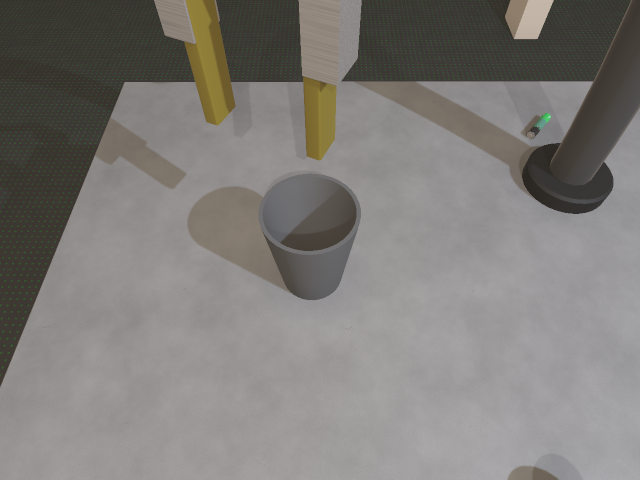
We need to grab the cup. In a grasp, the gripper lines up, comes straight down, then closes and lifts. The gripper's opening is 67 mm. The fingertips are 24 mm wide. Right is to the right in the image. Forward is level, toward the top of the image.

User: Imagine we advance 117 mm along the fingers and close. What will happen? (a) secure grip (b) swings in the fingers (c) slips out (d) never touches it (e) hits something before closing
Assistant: a
